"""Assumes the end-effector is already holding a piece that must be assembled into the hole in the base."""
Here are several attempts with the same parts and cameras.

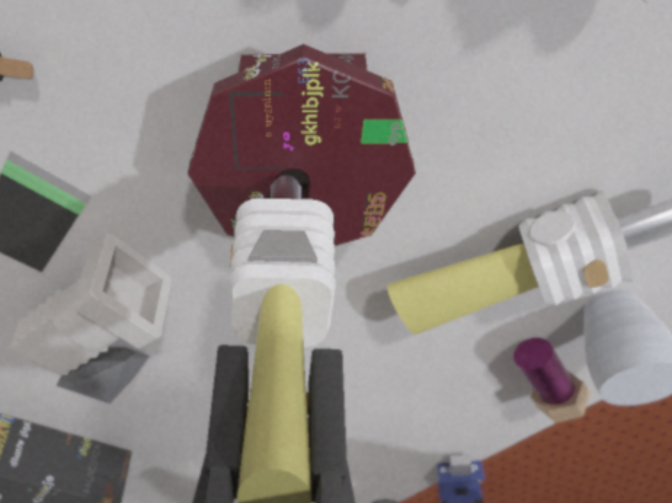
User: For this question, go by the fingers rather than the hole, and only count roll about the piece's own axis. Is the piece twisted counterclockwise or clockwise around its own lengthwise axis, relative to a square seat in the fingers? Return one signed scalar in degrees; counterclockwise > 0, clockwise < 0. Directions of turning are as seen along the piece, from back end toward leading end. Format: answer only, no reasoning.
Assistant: 0
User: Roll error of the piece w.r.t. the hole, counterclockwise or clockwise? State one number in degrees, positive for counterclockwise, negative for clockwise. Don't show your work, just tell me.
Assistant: -2
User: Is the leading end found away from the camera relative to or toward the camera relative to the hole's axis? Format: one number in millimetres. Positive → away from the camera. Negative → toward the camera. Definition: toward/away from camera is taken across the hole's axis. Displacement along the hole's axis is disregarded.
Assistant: -0.4
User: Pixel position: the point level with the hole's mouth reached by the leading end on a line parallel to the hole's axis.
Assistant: (285, 188)

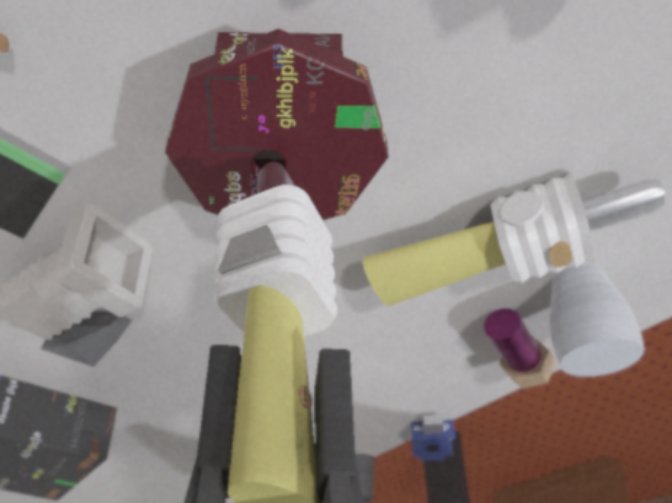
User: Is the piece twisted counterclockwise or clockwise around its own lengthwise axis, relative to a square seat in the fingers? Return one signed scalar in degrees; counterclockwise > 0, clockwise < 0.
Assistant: 27
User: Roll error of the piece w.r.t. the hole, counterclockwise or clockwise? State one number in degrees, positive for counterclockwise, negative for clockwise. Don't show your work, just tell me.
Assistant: 27
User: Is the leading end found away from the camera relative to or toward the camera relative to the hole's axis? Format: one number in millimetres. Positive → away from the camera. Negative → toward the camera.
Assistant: -3.9
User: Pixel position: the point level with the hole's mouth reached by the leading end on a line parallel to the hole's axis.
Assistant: (276, 158)

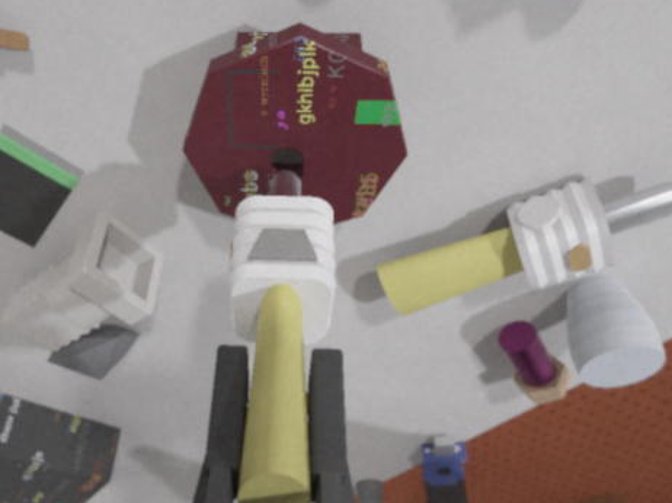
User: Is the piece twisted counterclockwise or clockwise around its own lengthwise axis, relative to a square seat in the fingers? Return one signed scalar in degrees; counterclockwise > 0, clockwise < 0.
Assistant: 0
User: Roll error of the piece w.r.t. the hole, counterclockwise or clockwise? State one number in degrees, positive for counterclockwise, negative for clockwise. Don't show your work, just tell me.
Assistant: 0
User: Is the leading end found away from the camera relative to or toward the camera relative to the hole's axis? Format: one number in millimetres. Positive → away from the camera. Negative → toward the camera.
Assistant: 0.0
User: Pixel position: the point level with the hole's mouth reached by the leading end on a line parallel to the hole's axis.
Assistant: (286, 168)

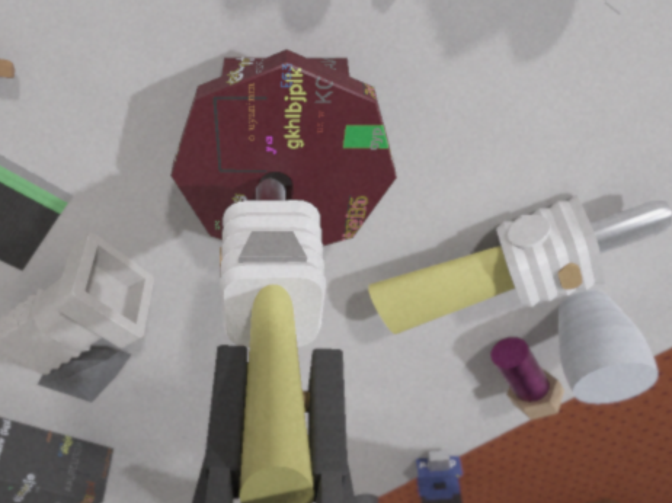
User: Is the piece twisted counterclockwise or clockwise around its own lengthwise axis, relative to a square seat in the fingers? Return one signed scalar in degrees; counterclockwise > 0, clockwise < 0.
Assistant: 0
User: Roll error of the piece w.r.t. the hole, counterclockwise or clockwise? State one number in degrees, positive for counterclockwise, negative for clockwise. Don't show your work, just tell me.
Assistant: 0
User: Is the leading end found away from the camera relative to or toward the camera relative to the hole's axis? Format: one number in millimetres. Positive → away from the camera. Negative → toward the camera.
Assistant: -0.4
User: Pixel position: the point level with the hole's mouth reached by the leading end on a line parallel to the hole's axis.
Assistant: (270, 191)

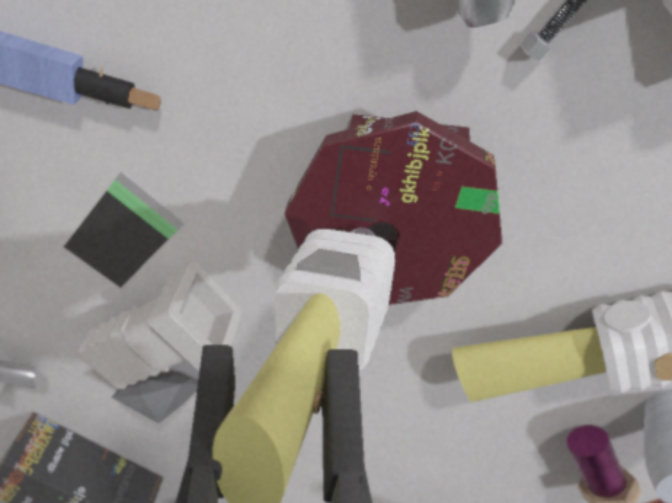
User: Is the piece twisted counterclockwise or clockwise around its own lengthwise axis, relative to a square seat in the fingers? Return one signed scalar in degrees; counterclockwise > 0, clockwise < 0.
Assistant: 2
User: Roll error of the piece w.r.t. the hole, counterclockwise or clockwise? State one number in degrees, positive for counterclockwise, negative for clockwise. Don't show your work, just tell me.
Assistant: 5
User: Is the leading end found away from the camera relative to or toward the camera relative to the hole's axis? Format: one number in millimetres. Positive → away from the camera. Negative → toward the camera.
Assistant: -0.4
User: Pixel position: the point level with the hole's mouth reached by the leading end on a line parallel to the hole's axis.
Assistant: (364, 239)

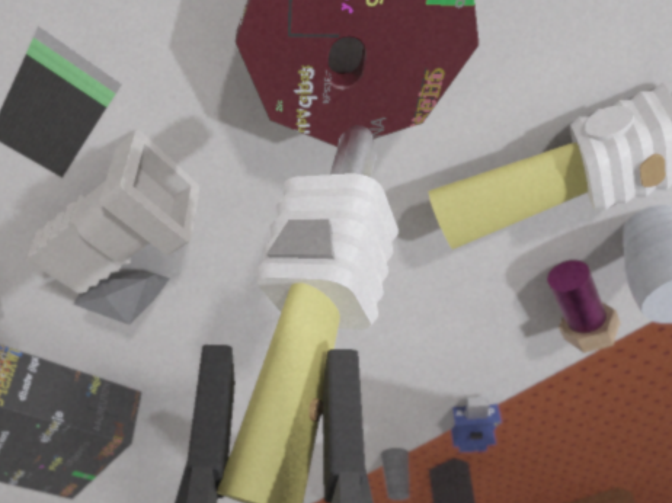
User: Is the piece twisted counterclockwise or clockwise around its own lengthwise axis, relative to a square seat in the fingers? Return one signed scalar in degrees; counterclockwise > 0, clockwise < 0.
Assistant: 24
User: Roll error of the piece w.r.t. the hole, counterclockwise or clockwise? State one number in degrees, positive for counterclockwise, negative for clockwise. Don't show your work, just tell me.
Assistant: 22
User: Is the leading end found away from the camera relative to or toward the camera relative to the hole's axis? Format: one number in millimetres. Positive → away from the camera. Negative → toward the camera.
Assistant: 5.9
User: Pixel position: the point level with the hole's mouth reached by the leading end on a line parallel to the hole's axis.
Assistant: (356, 83)
